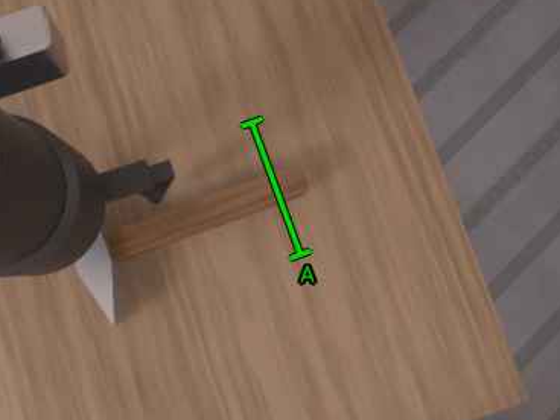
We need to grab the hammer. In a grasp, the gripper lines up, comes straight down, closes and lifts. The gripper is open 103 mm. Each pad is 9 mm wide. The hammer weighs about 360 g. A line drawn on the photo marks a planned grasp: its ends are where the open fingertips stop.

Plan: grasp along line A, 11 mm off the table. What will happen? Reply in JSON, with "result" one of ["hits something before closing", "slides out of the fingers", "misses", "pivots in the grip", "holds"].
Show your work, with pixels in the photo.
Open fingertips: (251, 122) and (300, 254)
Way in: clear.
The fingers overlap it by 7 mm from their tips.
Width at the pads: 21 mm
Once gripped, the pads press on it head-on.
Weight: about 360 g
Center of mass: (104, 246), 130 mm horizontally from the middle of where it's gripped
That's more twist than the pads can resist.
Answer: {"result": "pivots in the grip"}
